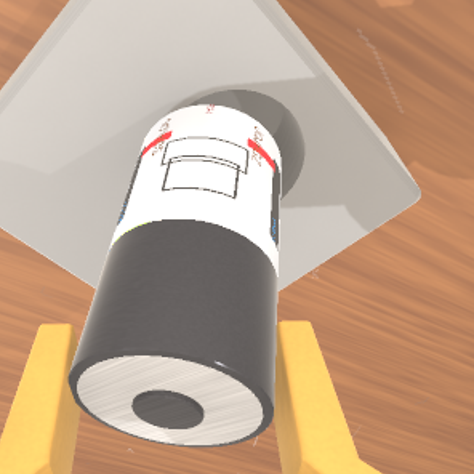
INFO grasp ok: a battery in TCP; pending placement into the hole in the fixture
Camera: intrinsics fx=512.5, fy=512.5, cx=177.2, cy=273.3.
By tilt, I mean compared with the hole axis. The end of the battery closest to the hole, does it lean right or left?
It leans right.
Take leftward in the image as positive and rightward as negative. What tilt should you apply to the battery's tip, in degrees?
10°
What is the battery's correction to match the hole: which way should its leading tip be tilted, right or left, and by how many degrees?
Left, 10 degrees
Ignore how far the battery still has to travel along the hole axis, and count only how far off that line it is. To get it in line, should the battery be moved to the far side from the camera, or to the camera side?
To the far side from the camera, 1.9 mm.
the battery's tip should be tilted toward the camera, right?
no
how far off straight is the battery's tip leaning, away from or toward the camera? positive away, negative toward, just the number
-6°
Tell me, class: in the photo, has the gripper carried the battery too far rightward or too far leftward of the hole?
It has carried it too far leftward.
